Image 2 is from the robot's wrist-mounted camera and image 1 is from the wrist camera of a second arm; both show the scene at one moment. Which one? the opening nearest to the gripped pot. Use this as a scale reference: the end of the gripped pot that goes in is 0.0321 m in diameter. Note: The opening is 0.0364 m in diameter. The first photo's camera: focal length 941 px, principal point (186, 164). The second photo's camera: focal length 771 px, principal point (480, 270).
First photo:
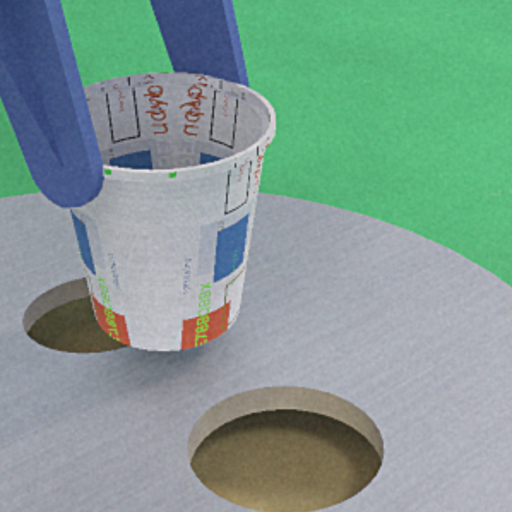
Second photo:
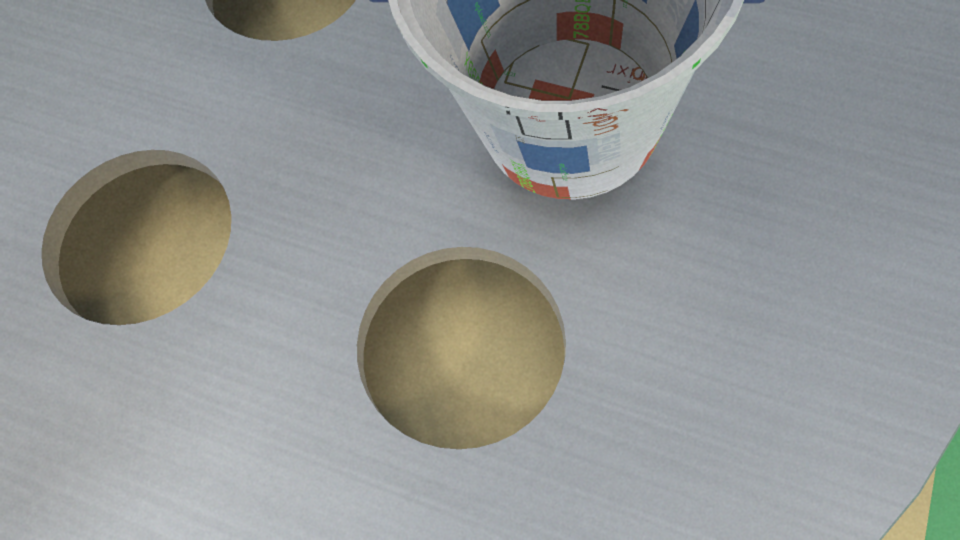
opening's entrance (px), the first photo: (98, 310)
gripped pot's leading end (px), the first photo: (167, 303)
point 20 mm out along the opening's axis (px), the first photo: (90, 235)
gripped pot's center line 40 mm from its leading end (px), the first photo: (160, 142)
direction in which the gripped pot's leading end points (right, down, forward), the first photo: [0.02, 0.88, 0.47]
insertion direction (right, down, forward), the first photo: [0.07, 0.93, 0.37]
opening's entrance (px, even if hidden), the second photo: (575, 46)
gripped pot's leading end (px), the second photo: (571, 115)
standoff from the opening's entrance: 8.8 mm
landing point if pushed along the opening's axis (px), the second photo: (568, 141)
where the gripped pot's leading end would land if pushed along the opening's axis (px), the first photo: (170, 338)

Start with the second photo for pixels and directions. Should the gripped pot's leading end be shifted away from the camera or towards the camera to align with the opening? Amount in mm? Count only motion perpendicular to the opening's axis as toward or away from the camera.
away, 22.2 mm

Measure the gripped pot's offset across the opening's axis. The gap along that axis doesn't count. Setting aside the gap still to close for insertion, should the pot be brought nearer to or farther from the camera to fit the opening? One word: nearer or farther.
farther

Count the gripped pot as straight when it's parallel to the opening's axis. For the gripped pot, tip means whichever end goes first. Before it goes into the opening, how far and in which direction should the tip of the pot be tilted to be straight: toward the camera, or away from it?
6° toward the camera

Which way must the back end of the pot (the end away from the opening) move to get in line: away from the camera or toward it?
Away from the camera

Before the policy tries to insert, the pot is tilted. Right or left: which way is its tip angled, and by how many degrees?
Right, 3 degrees

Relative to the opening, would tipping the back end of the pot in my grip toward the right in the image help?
Yes

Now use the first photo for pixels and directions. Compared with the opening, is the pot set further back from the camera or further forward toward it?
Further forward
